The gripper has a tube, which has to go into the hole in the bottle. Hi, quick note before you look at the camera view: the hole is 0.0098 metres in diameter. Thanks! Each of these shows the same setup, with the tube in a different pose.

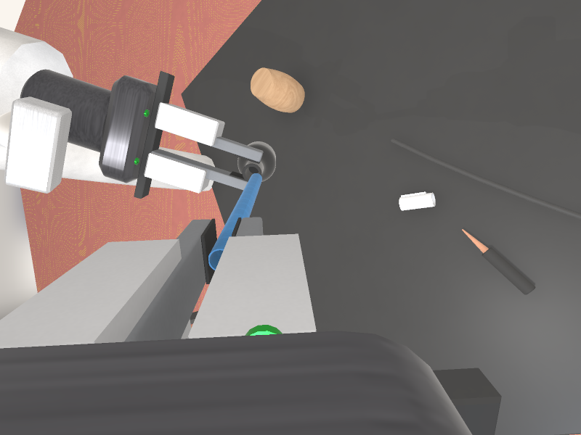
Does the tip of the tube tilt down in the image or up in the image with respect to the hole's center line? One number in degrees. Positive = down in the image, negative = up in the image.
-2

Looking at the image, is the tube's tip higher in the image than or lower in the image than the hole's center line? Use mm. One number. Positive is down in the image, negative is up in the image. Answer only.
2

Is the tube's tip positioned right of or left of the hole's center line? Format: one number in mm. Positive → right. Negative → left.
4
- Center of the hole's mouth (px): (252, 173)
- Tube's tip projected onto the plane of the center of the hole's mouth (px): (257, 176)

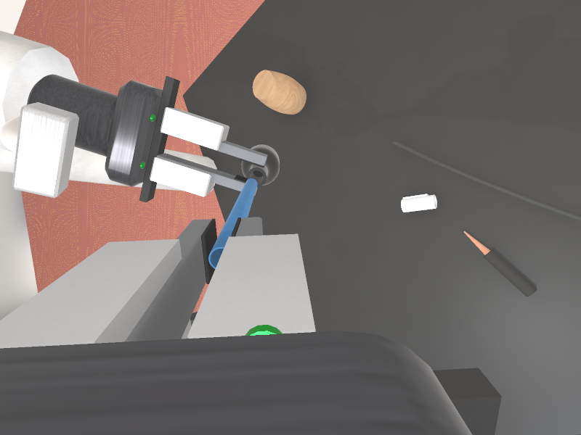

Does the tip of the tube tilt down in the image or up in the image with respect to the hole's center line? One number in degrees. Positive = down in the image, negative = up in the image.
0

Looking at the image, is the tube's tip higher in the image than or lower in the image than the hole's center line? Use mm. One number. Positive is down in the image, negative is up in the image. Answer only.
3

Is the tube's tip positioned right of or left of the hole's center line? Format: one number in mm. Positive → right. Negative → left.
-3
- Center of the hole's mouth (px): (256, 177)
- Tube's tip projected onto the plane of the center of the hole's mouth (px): (252, 181)

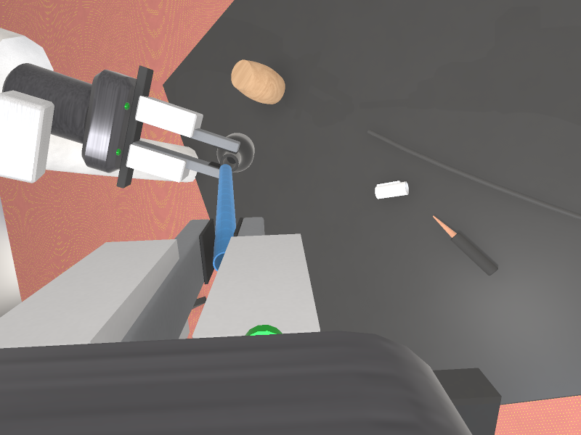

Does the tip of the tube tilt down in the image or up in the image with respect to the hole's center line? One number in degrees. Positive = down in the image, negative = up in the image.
-4

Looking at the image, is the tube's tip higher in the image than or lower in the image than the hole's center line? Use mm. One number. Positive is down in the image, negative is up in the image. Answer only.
0

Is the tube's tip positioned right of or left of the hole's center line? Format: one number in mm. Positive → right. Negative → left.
0
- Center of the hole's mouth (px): (229, 163)
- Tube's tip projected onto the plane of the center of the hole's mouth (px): (229, 163)

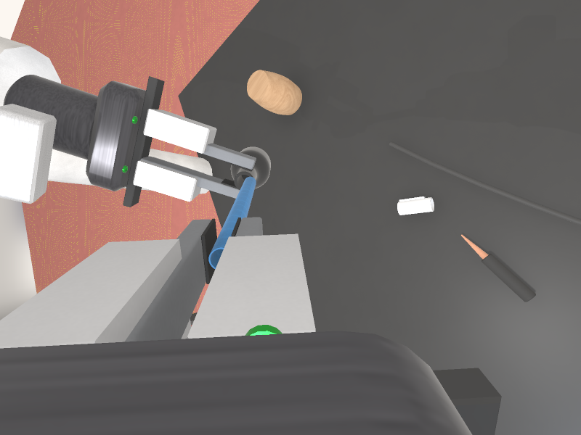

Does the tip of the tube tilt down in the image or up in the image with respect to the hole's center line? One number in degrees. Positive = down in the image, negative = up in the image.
-1

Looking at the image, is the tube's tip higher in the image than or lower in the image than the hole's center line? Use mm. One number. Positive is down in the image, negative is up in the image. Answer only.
0

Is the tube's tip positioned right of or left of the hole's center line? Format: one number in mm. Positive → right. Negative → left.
4
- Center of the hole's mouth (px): (244, 181)
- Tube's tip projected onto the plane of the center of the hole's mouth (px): (250, 181)

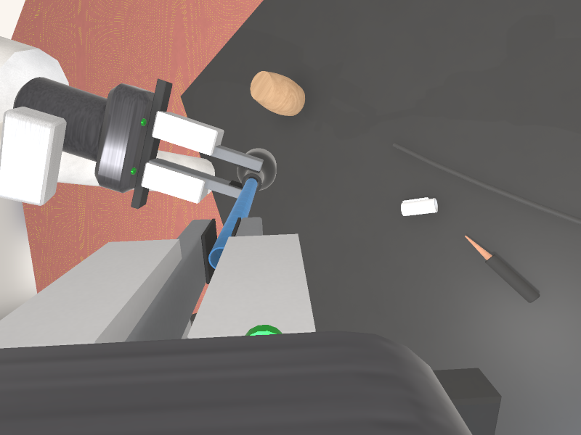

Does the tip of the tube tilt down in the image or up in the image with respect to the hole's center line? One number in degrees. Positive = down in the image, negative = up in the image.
0

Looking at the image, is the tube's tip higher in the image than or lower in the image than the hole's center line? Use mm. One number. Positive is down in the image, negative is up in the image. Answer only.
0

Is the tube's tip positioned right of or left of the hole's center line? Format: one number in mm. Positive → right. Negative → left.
0
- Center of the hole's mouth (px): (251, 183)
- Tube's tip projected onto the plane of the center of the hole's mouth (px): (251, 183)

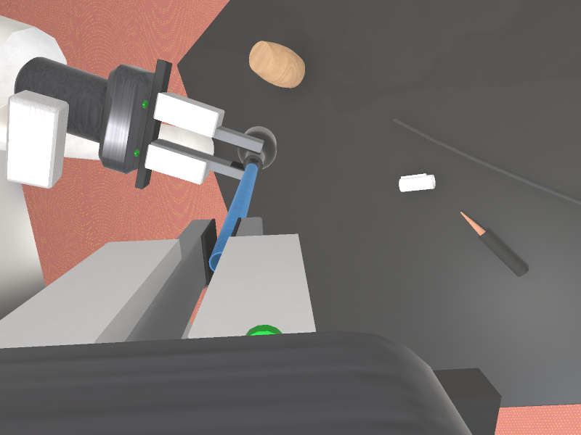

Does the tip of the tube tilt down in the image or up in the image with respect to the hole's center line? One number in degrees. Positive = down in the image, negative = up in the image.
0

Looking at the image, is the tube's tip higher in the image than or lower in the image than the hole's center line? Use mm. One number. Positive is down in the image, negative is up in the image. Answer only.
0

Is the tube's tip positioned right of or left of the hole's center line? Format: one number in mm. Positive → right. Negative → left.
0
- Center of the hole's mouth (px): (252, 165)
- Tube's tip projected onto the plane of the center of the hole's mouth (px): (252, 165)

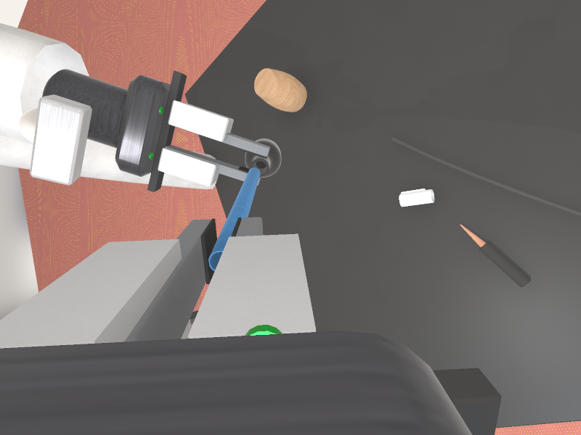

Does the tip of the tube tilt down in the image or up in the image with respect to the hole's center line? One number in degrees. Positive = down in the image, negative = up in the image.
-4

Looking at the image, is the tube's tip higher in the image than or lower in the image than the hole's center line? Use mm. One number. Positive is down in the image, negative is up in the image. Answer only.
0

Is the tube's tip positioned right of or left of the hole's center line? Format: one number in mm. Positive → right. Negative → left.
-3
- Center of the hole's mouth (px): (259, 167)
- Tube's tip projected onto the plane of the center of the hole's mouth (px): (256, 168)
